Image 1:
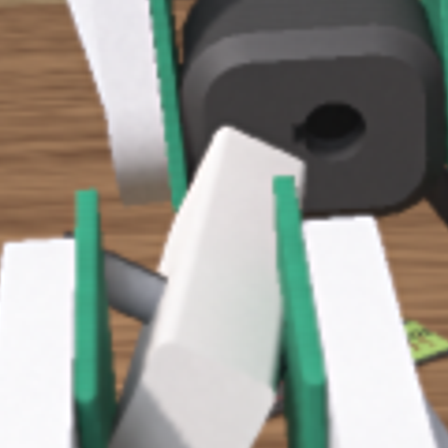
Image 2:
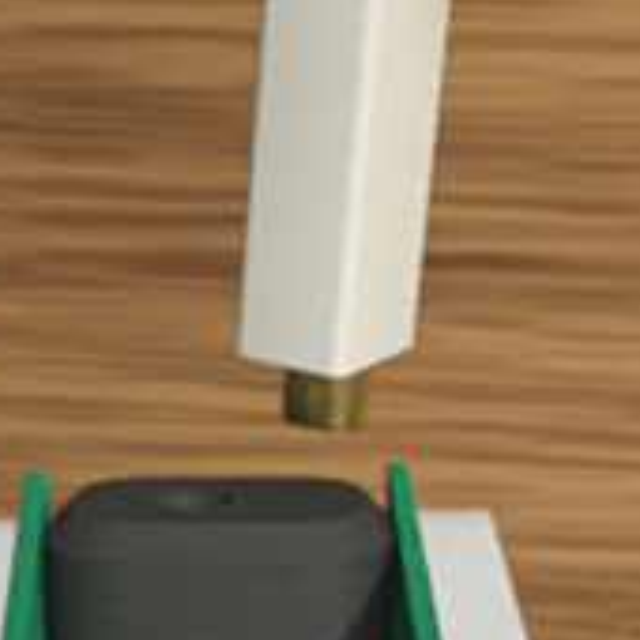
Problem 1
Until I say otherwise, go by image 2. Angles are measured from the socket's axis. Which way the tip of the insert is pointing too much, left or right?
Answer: It points too much to the left.

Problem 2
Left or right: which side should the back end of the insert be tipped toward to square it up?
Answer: Left

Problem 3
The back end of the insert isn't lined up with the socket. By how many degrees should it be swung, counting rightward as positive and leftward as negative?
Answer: -5°

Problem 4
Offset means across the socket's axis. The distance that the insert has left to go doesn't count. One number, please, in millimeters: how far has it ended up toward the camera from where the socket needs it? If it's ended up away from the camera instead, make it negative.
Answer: -2 mm

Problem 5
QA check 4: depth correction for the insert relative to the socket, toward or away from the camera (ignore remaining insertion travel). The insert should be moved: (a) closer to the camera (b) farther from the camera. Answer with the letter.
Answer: a

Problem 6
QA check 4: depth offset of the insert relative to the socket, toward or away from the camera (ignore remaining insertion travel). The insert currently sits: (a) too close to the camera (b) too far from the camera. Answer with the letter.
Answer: b

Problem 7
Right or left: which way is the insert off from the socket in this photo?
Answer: It's off to the right.

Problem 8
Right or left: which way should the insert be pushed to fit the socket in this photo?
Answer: It should be pushed to the left.

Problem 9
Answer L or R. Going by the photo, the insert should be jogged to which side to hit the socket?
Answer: L

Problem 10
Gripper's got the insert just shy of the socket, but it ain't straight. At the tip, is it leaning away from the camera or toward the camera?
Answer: Away
